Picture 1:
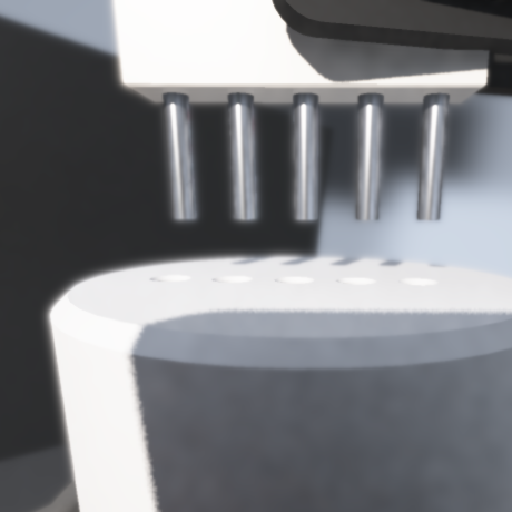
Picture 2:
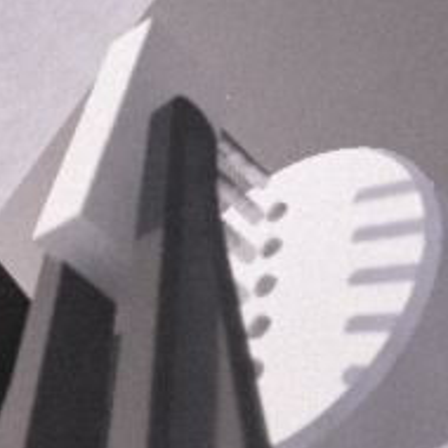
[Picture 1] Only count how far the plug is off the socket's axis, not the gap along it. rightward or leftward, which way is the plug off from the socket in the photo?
rightward

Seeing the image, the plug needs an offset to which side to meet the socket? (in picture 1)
The left

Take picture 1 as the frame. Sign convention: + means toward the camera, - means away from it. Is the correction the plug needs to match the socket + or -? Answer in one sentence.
The correction is +.
